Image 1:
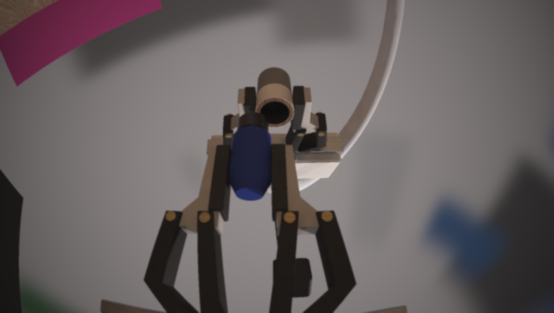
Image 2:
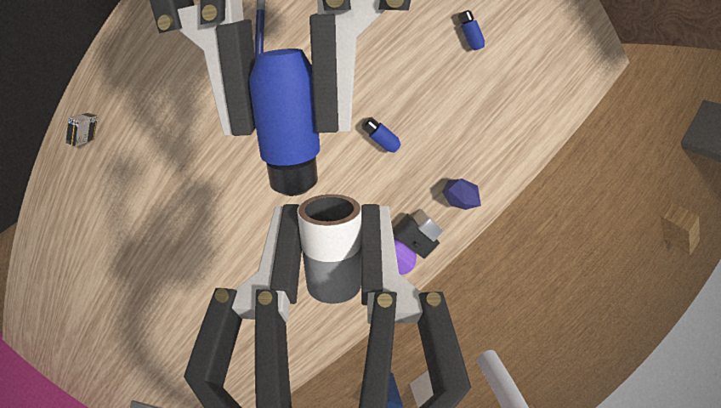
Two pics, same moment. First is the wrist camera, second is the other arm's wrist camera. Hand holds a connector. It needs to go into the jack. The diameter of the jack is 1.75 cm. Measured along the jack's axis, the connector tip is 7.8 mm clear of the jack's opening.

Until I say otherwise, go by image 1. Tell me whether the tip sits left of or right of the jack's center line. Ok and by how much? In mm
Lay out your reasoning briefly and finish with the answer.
Tip at (253,119), jack at (274,113)
Gap along the axis ≈ 7.8 mm
Pushed straight in, it lands at (253,111)
Its miss has a component of 20.9 px left
Scale that way ≈ 1.71 px/mm
Offset = 20.9 / 1.71 = 12.2 mm
=> 12.2 mm left
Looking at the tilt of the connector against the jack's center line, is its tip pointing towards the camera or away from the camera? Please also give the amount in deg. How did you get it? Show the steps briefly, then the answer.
Tip at (253,119)
30 mm back along its center line: (250,163)
If it were straight, that would be at (250,159)
The difference has a component of 4.3 px away from the camera
At about 1.35 px/mm, that's 4.3 / 1.35 = 3.2 mm
Its back end leans asin(3.2 / 30) = 6° that way, so its tip points towards the camera
=> 6 deg towards
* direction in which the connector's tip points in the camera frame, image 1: [-0.02, -0.81, 0.59]
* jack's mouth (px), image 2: (329,208)
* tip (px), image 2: (294,186)
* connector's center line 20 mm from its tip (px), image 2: (288,134)
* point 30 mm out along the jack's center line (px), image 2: (325,126)
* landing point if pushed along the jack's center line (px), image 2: (296,206)
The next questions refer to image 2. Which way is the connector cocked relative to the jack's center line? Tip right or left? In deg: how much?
1 deg right
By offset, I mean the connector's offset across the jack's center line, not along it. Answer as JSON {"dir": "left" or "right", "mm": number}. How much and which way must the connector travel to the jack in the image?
{"dir": "right", "mm": 11.7}
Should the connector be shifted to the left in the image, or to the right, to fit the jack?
It should be shifted to the right.
